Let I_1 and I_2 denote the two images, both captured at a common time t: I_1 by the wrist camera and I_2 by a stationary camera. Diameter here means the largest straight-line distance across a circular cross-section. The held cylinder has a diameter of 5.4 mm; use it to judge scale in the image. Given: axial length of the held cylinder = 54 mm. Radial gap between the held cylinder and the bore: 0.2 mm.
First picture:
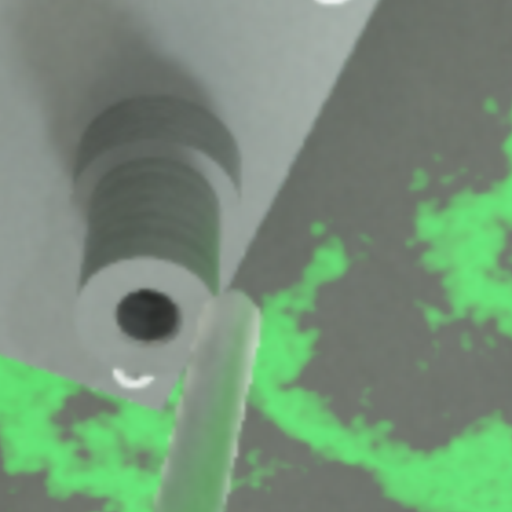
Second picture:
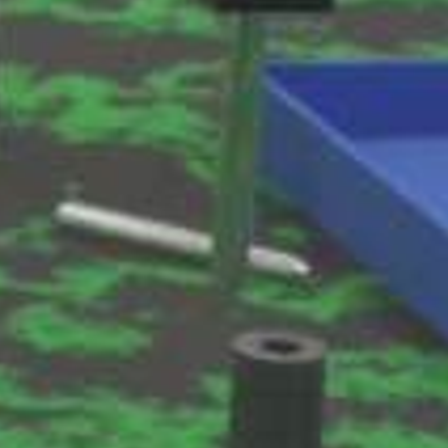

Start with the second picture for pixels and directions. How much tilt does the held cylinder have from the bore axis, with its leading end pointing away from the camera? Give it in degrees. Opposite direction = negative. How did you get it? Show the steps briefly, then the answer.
If it were straight, the held cylinder would be seen about 73° from end-on
It's seen about 67° from end-on
Its back end leans 73 - 67 = 6° towards the camera, so its leading end points away from the camera
=> 6

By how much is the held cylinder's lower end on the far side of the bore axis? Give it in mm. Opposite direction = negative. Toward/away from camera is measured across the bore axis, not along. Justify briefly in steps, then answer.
The second picture: leading end at (227, 292), bore at (280, 346)
The first picture: leading end at (235, 298), bore at (146, 318)
Let g be the gap along the axis, d the offset away from the second picture's camera, and s the offset to the right in the second picture
s ≈ -7.8 mm
In the second picture it looks 6.8 mm out along the axis: 0.95 g + 0.31 d = 6.8
In the first picture it looks 7.7 mm across the axis (right is positive): 0.98 d - 0.18 s = 7.7
Solving: g = 5.1 mm, d = 6.4 mm
=> 6.4

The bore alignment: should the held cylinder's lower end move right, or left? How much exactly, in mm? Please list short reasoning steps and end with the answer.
Leading end at (227, 292), bore at (280, 346)
Gap along the axis ≈ 5.2 mm
Pushed straight in, it lands at (225, 328)
Its miss has a component of 56.0 px left
Scale that way ≈ 7.2 px/mm
Offset = 56.0 / 7.2 = 7.8 mm
=> 7.8 mm right

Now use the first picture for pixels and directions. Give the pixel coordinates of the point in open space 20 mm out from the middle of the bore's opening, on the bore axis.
(135, 452)

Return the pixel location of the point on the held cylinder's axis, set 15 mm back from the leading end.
(213, 398)

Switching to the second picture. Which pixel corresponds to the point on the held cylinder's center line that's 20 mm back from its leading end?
(238, 159)

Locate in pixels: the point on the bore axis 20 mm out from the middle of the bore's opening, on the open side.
(288, 206)

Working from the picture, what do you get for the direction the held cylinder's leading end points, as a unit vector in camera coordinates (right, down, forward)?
[-0.05, 0.96, 0.27]

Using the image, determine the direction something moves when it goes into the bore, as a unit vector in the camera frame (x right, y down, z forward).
[-0.04, 0.99, 0.16]

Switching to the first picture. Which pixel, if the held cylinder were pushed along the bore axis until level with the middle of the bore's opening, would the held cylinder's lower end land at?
(236, 267)

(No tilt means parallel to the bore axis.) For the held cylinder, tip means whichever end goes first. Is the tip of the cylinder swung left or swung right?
It's swung right.
